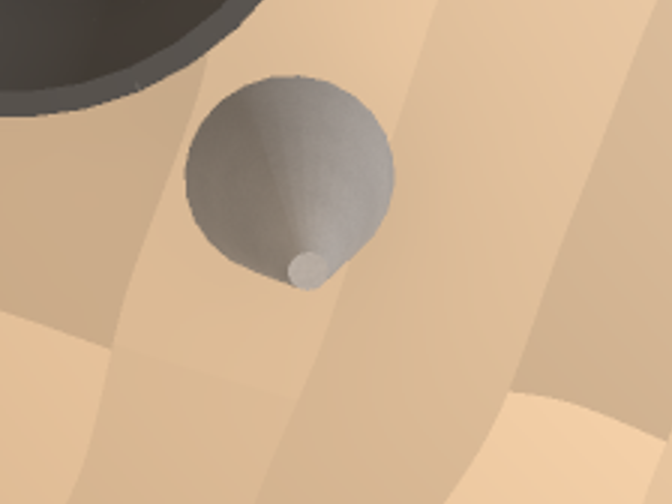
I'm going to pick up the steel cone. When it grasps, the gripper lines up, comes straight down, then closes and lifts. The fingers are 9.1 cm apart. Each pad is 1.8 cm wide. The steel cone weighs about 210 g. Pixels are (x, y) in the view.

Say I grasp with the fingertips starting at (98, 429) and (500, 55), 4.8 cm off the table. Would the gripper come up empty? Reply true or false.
false
